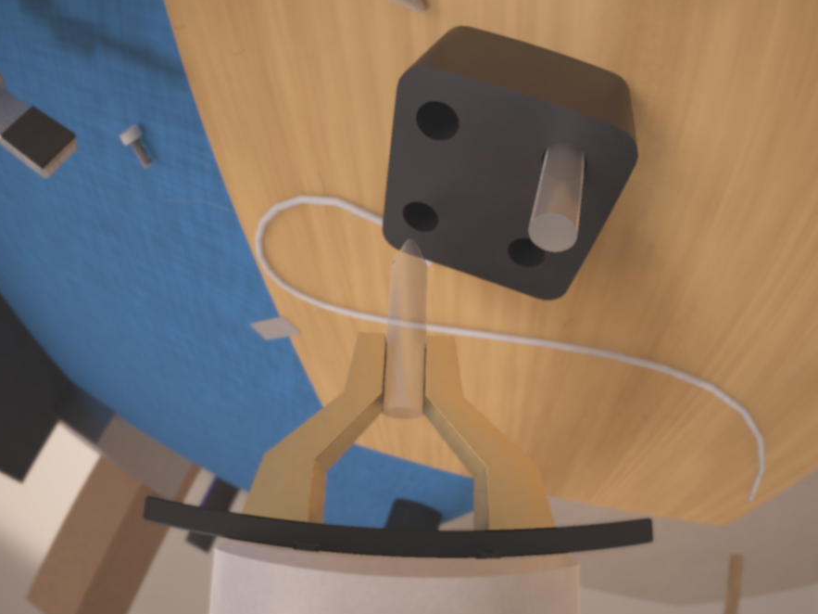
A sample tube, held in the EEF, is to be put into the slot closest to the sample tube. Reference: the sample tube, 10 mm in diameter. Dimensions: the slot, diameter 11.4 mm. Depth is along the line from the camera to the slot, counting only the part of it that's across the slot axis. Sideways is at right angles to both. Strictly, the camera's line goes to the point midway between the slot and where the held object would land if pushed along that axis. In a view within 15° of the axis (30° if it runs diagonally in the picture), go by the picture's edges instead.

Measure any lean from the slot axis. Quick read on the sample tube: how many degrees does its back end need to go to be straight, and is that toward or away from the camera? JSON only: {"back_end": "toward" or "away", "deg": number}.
{"back_end": "toward", "deg": 3}
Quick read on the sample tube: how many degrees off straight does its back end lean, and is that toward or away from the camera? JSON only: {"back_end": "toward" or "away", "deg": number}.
{"back_end": "away", "deg": 3}
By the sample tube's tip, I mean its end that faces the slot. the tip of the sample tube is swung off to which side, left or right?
left
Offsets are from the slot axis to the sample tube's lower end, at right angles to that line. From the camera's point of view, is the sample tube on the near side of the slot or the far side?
The far side.
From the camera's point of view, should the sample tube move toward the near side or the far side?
Toward the near side.
